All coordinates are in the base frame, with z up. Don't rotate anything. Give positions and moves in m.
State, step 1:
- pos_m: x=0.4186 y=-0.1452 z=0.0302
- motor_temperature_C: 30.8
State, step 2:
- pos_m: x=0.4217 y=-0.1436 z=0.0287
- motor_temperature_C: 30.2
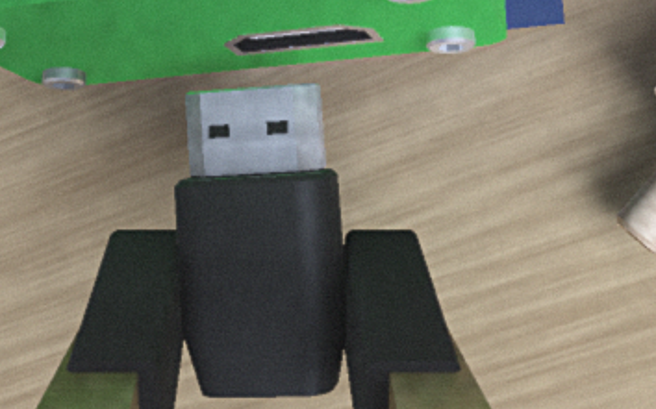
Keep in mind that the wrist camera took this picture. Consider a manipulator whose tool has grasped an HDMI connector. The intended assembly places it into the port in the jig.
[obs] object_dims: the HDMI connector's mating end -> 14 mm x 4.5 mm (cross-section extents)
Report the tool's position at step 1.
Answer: x=0.4186 y=-0.1452 z=0.0302
